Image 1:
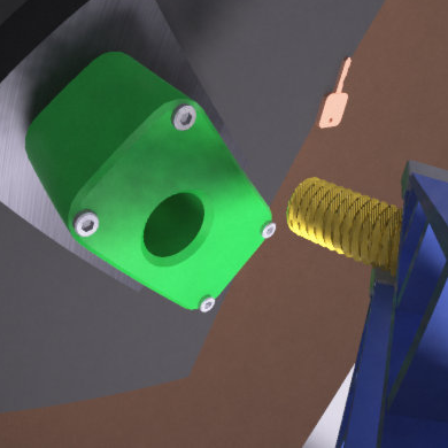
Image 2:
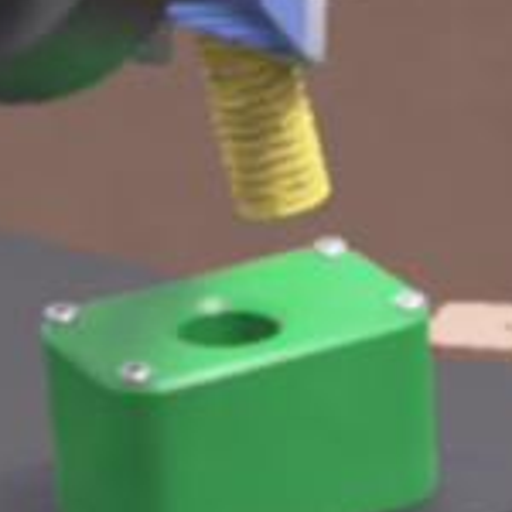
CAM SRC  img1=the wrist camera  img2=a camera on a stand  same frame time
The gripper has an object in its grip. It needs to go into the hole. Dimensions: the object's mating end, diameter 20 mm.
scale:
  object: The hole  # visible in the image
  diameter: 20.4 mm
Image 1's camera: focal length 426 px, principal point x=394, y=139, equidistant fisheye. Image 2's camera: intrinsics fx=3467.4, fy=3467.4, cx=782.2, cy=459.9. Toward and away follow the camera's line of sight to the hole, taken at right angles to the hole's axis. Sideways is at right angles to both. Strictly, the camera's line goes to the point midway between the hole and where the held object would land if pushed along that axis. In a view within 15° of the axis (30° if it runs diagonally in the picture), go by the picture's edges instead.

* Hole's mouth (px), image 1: x=179, y=229
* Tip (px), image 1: x=305, y=204
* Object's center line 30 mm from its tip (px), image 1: x=383, y=236
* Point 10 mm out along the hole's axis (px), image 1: x=201, y=250
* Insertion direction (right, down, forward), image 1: [-0.82, -0.41, 0.39]
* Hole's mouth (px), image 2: x=228, y=322
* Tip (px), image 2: x=282, y=201
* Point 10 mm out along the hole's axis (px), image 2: x=225, y=275
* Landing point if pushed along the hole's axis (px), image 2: x=284, y=234
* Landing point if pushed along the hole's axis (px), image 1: x=288, y=194

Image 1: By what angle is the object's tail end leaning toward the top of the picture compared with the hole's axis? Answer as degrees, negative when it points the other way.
8

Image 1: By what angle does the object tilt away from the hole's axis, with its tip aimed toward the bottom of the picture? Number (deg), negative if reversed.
8

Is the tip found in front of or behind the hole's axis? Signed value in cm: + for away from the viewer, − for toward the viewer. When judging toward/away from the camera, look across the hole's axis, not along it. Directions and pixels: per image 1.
3.38

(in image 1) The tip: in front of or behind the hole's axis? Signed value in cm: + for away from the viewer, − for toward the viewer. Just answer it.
3.38

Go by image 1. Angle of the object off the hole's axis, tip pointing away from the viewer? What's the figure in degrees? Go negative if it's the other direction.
6

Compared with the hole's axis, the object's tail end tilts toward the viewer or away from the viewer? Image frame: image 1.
Toward

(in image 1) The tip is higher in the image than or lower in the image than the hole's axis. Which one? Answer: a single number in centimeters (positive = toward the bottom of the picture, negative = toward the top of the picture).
-2.89

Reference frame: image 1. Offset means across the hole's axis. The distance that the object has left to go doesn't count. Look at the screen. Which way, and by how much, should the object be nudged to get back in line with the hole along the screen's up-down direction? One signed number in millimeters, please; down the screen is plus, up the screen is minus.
+28.9 mm

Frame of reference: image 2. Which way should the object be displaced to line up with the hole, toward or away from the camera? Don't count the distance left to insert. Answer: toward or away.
toward

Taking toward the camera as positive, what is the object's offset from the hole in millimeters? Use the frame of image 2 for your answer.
-42.8 mm

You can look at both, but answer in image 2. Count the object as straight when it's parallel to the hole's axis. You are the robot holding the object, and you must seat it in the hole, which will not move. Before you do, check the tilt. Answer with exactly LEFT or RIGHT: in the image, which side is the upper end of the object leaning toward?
LEFT
